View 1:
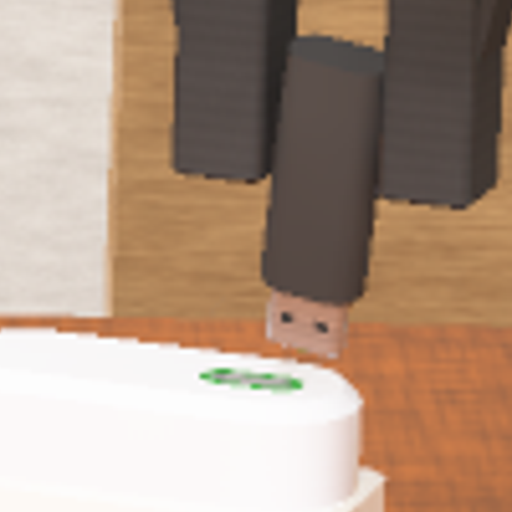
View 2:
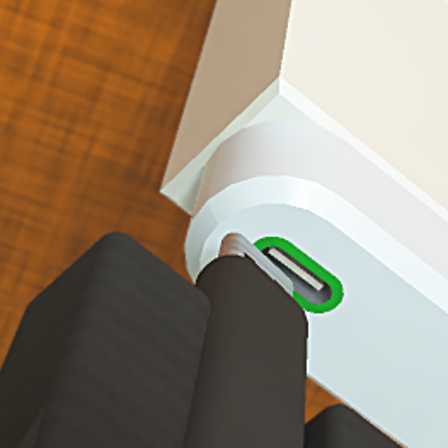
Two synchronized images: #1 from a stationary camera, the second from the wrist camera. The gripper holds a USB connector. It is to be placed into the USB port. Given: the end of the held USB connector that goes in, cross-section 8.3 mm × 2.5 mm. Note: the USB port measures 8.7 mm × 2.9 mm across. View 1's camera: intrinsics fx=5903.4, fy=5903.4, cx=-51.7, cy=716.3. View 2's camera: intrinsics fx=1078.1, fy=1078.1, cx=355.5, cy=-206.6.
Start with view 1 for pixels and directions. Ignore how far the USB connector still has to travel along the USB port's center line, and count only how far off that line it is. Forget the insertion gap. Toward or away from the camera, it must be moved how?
Away from the camera
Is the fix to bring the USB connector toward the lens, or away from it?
Away from the lens, 3.6 mm.
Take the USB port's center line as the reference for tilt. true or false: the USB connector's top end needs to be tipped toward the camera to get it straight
false
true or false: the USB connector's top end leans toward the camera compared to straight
true
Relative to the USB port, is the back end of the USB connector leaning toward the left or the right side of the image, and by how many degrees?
Toward the right side, 4 degrees
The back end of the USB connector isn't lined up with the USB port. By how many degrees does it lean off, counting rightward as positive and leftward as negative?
+4°
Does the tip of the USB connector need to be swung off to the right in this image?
Yes.
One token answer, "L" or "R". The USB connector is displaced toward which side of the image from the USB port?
R
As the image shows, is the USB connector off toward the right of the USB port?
Yes
